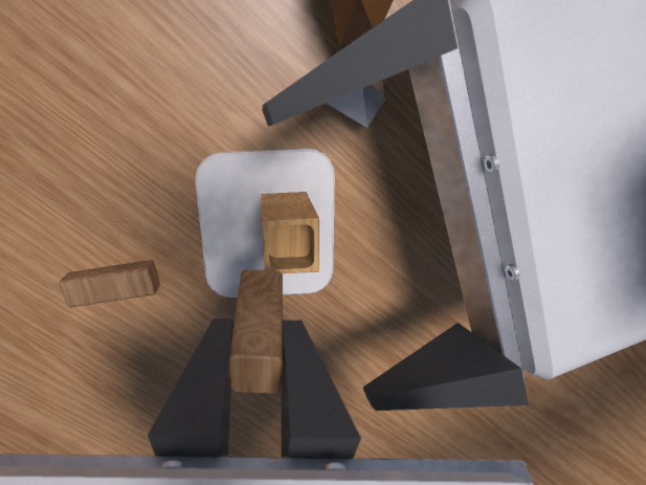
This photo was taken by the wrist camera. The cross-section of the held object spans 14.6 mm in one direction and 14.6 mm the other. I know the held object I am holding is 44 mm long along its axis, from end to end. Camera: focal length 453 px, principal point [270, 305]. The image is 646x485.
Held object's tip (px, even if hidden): [261, 286]

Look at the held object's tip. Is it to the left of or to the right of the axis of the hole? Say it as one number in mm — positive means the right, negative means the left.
-12.3

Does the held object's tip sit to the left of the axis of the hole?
Yes
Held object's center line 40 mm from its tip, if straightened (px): [262, 341]

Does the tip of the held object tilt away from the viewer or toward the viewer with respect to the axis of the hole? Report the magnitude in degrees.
Toward, 12 degrees

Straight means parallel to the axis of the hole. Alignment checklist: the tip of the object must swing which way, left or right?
left
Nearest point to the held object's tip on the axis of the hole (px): [293, 256]
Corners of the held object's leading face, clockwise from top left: [242, 269], [281, 271], [279, 302], [242, 300]
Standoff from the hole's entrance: 10.3 mm

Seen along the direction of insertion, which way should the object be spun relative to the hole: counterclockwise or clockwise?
It should be spun counterclockwise.

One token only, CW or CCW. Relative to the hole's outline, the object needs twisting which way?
CCW

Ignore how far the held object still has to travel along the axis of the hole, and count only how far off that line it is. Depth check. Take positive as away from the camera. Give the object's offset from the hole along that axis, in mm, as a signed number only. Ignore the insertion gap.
+9.8

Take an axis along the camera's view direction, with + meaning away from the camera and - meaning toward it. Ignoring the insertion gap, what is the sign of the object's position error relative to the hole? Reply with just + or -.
+
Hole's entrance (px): [291, 247]
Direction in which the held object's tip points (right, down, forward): [0.03, -0.61, 0.79]
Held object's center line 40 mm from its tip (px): [255, 366]
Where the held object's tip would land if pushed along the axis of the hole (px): [261, 275]
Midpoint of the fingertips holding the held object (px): [257, 325]
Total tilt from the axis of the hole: 13 degrees
